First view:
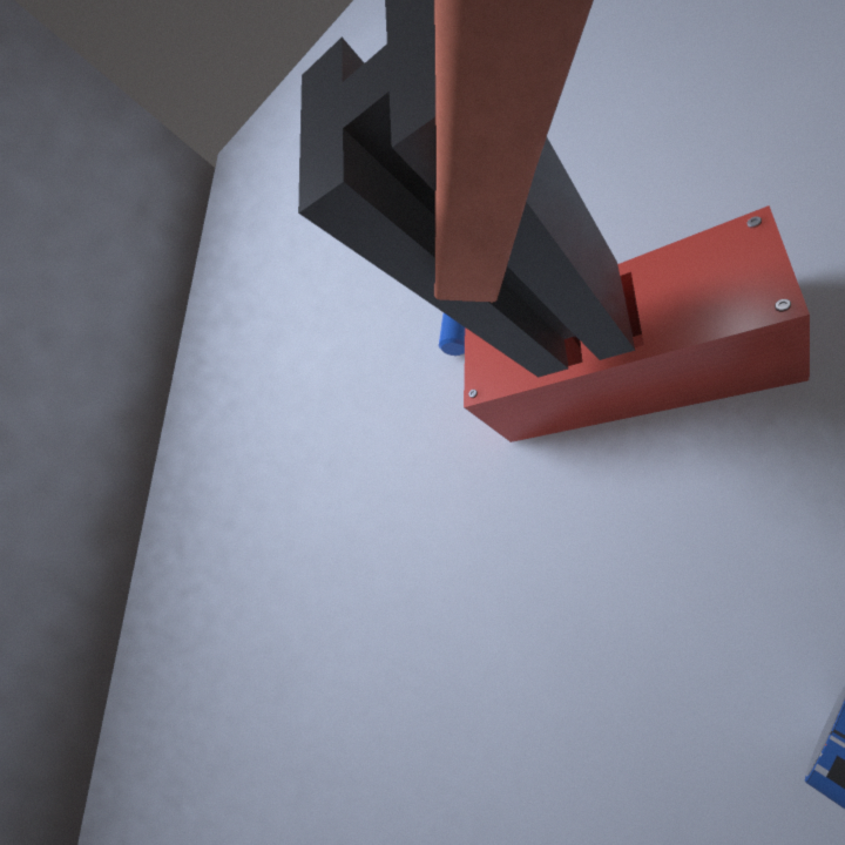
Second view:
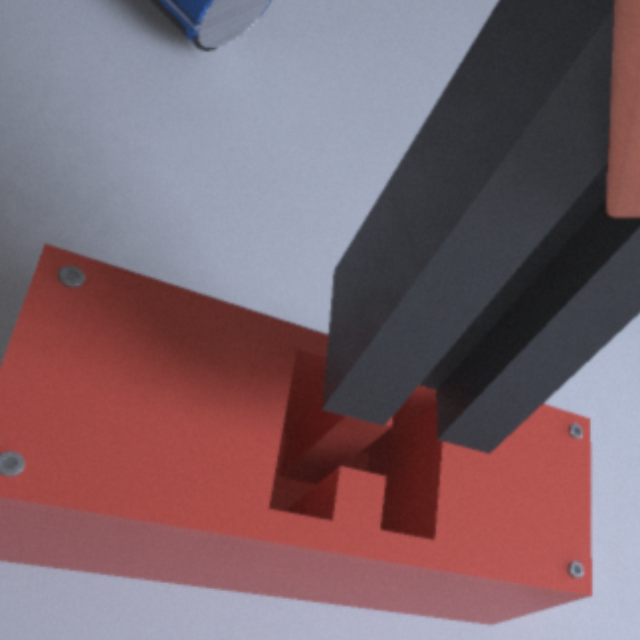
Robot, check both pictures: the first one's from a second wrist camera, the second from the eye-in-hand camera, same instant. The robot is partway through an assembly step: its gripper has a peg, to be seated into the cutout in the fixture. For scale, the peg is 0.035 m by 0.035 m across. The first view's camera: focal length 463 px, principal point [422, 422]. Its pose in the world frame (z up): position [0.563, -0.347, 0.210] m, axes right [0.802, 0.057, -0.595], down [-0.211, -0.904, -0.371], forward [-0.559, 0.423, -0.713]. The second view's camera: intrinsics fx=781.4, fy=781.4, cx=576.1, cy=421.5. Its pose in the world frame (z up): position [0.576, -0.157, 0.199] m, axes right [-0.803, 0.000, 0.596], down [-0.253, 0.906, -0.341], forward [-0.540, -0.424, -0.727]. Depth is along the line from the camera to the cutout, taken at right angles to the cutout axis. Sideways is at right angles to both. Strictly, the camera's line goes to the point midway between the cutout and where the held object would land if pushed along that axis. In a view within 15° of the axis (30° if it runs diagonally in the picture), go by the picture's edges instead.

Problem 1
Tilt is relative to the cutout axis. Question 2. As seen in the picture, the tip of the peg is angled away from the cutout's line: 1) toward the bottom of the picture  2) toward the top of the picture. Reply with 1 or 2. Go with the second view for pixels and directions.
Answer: 1
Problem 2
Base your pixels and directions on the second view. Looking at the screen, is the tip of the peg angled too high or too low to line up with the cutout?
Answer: Too low
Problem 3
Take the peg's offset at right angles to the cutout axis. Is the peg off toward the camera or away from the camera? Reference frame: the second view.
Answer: away from the camera
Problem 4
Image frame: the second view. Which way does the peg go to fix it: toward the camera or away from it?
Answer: Toward the camera, 9.7 mm.
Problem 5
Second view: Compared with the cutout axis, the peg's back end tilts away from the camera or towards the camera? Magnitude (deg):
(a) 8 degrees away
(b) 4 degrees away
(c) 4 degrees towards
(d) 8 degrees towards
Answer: a
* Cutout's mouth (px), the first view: [591, 322]
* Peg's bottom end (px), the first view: [576, 321]
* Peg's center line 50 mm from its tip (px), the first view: [518, 257]
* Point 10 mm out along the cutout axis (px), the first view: [582, 308]
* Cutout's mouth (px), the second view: [366, 445]
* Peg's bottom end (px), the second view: [411, 361]
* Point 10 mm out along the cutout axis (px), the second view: [386, 430]
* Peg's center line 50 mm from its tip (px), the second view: [547, 193]
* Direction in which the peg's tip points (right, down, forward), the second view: [-0.58, 0.51, 0.64]
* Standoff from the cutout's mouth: 19.2 mm
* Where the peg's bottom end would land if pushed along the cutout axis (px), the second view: [373, 396]
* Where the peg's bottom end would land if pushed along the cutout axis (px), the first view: [593, 346]
